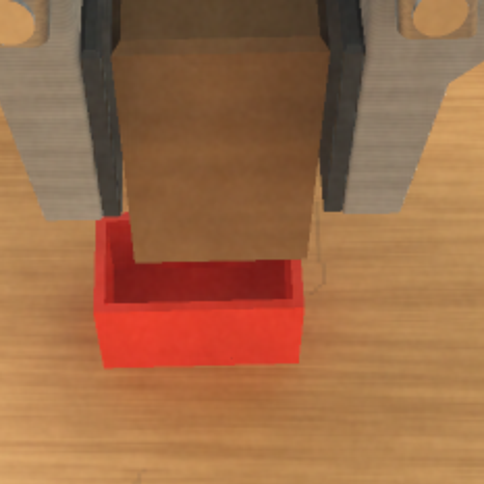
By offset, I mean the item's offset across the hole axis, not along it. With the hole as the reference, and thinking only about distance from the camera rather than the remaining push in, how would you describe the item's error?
Further from the camera than the target
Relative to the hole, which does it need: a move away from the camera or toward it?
toward
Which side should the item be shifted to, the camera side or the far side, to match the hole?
The camera side, 1.4 mm.
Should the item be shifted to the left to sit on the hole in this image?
Yes
